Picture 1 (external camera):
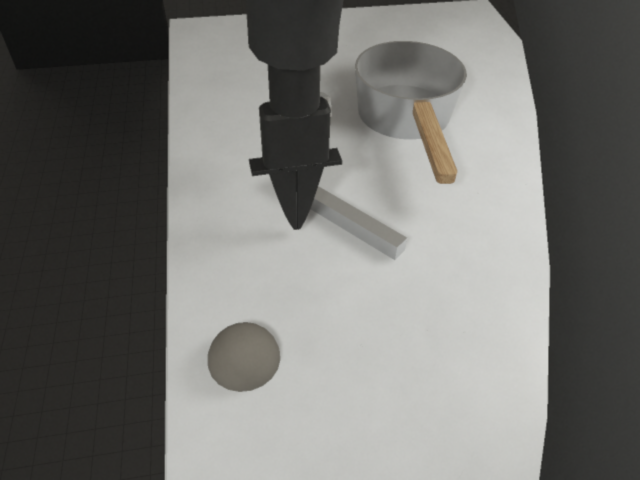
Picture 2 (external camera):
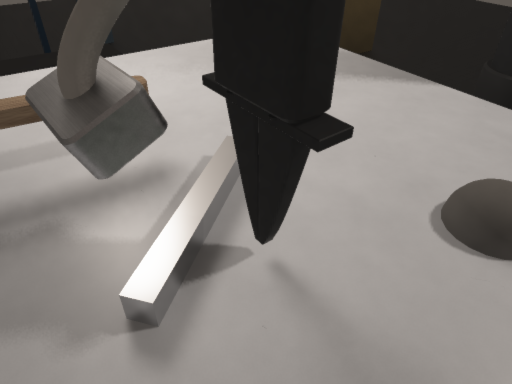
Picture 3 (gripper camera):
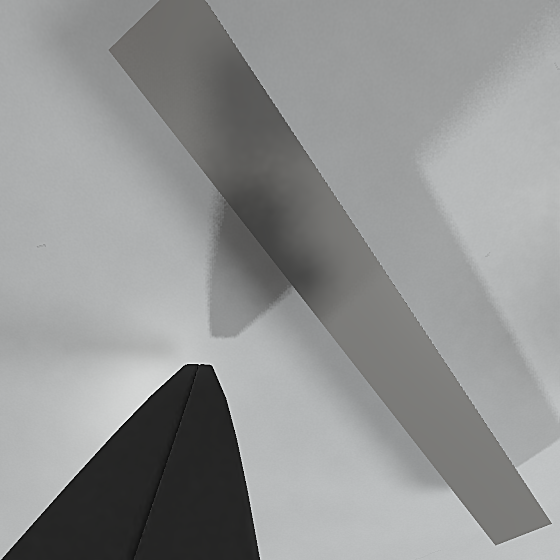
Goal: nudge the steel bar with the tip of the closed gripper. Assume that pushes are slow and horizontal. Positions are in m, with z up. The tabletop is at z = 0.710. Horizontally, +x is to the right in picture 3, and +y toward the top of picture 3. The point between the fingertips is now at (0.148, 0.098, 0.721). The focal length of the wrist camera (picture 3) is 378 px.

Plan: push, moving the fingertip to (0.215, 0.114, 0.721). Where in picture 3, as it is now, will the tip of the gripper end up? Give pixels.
(435, 325)

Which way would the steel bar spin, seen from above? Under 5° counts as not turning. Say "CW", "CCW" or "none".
none
